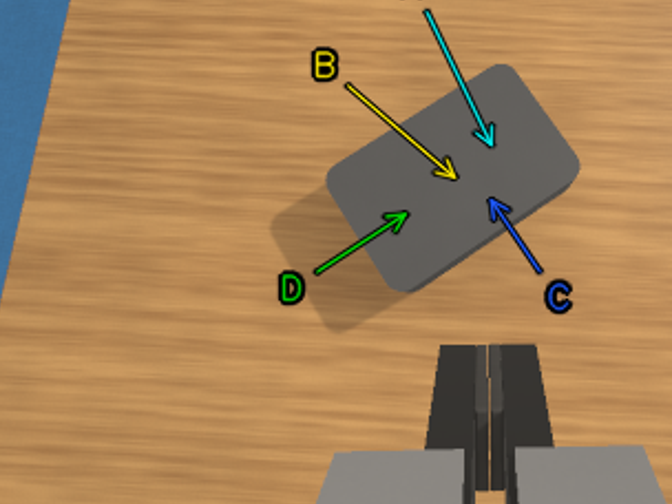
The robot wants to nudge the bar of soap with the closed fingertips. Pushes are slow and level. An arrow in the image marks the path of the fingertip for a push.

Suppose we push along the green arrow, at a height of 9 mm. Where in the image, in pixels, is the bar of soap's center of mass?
(455, 179)

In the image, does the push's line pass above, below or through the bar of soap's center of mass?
Through it

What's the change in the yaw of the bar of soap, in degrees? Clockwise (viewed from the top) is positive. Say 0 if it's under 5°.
0
